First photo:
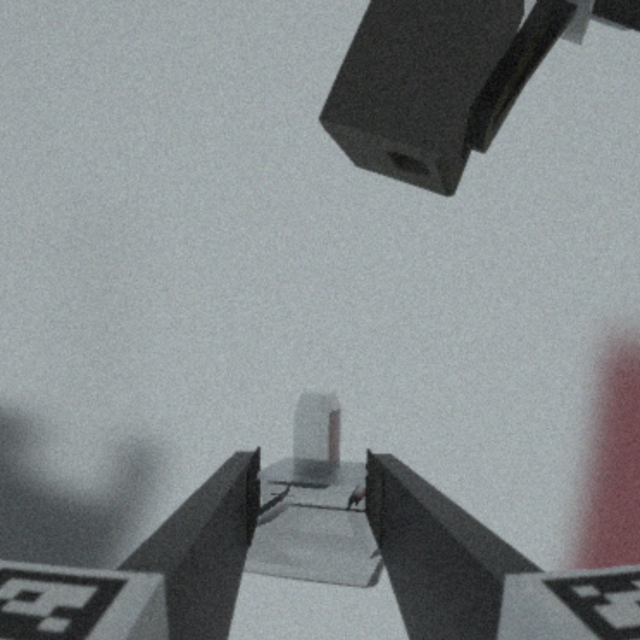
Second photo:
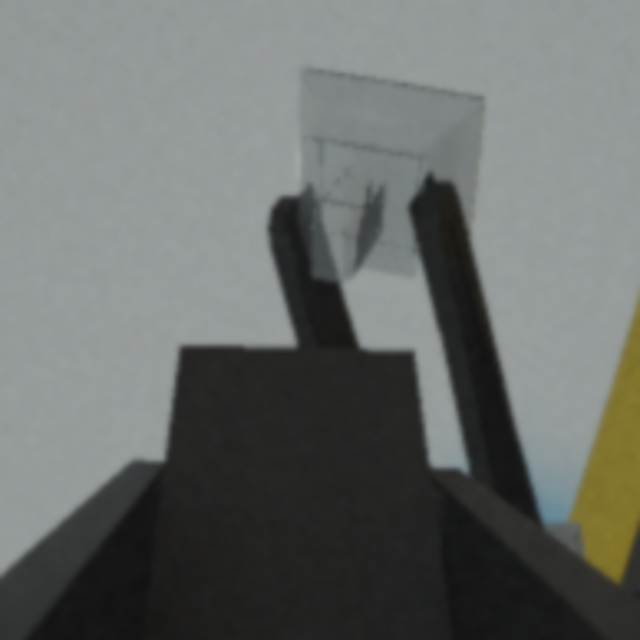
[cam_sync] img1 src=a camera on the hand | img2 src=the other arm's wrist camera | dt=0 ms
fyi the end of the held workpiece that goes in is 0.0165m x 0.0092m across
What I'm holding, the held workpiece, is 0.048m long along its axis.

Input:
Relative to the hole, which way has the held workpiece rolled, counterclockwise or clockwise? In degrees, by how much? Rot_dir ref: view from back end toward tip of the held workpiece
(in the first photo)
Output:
clockwise, 2 degrees

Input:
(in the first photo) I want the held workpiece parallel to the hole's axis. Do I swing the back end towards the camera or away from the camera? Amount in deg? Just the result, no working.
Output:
away, 6 degrees

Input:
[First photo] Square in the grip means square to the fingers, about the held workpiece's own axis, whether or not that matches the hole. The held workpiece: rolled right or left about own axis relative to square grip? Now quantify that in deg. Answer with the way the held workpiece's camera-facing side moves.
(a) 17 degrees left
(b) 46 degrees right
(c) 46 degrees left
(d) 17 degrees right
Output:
a
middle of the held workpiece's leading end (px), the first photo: (318, 392)
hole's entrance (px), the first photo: (410, 166)
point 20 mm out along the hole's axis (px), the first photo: (382, 235)
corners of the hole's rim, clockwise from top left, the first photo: (386, 149), (423, 161), (431, 181), (398, 169)
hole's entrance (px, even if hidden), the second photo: (335, 466)
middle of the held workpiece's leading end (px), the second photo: (327, 254)
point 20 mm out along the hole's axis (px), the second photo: (332, 383)
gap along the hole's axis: 63.8 mm
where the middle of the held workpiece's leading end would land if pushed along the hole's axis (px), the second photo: (335, 478)
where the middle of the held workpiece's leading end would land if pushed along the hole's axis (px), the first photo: (409, 163)

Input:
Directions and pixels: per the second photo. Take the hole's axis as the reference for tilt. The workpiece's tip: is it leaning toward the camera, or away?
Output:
toward
